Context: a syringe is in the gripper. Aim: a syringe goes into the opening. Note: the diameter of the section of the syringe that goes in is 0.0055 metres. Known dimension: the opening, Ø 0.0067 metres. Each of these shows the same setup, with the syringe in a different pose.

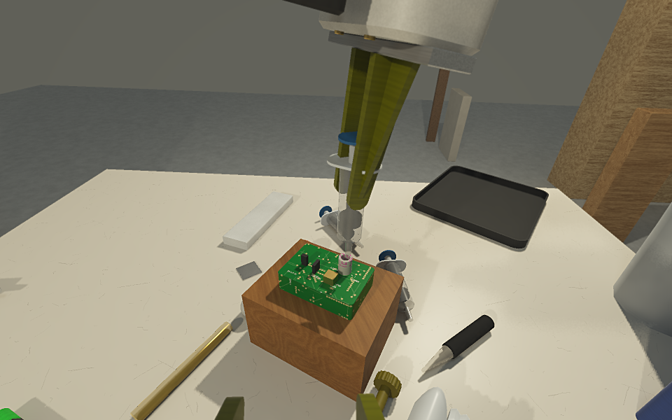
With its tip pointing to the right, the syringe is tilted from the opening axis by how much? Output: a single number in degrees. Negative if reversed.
0

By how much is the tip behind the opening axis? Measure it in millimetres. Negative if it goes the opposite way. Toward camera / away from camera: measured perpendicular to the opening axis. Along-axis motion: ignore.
-4.2

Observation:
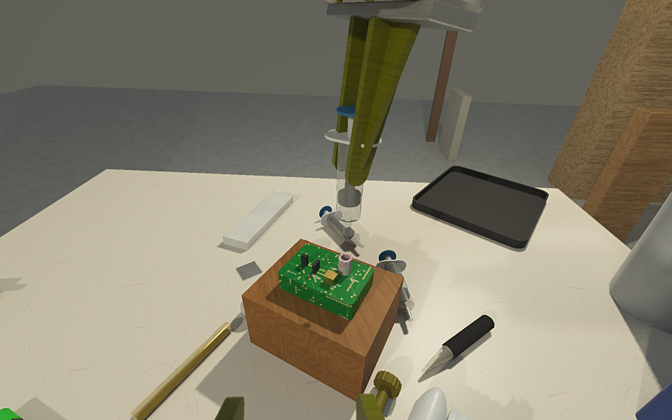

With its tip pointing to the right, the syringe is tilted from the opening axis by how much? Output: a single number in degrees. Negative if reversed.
0

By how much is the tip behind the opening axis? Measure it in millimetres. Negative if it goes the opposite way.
0.0

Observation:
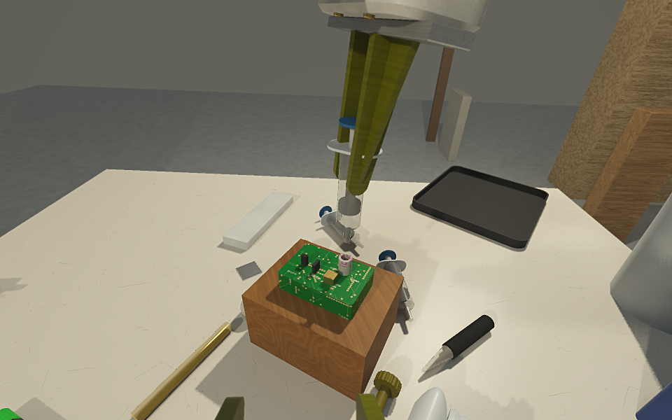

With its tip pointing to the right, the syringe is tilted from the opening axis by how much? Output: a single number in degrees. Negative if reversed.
-1

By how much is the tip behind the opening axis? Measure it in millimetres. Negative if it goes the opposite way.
-0.2

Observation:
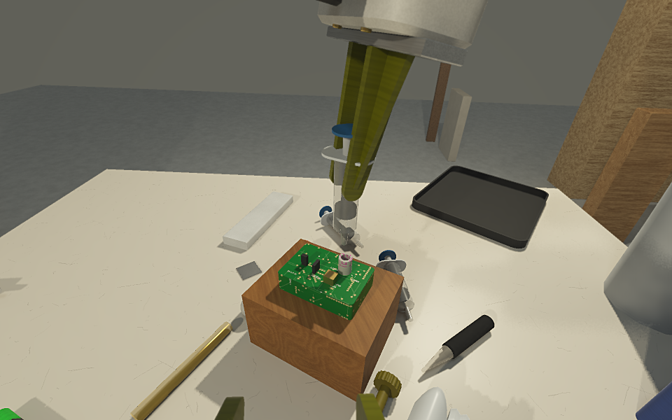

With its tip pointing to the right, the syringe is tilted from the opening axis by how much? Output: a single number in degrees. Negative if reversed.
0

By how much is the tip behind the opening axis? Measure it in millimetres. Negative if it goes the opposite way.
3.6

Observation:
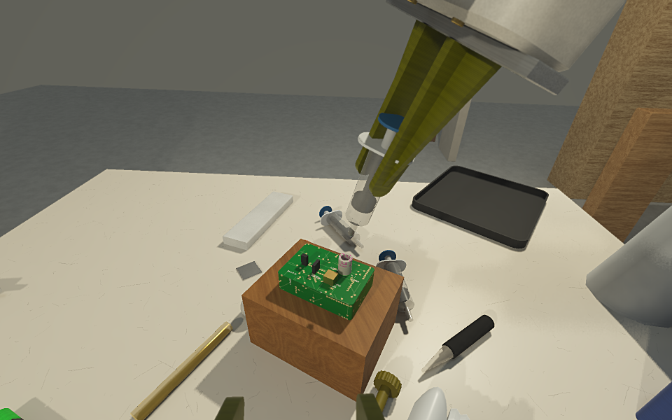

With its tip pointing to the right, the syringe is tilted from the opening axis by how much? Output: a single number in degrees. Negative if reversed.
-14

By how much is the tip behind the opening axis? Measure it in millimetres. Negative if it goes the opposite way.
-0.1

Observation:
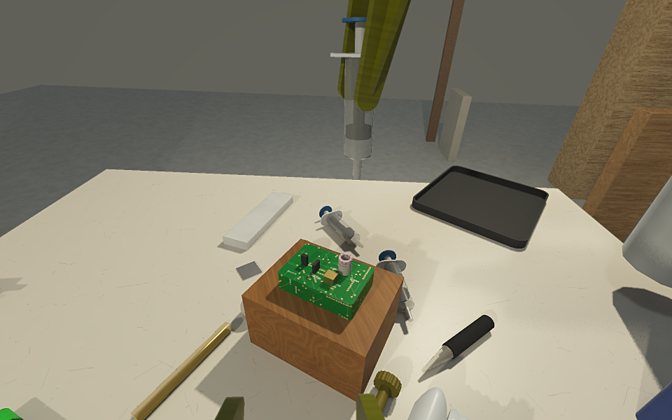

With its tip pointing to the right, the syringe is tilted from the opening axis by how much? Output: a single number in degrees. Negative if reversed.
2

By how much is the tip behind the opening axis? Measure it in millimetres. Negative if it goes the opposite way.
1.5

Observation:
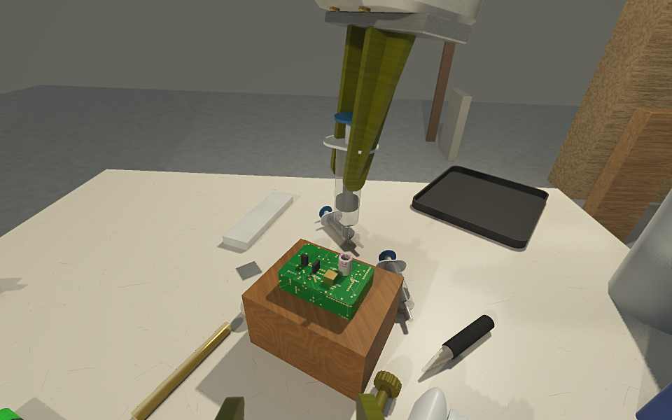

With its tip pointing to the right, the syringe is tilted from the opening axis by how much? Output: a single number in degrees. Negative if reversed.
0

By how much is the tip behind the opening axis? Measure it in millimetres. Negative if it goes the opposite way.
0.3

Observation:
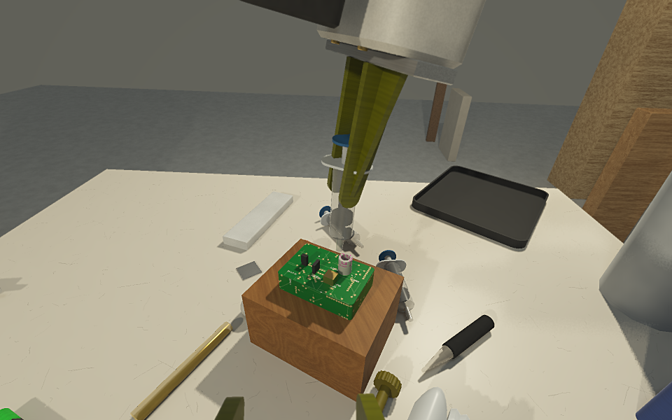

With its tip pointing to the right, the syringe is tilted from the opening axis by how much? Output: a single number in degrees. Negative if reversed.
-2

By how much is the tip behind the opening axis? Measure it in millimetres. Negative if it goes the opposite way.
5.0
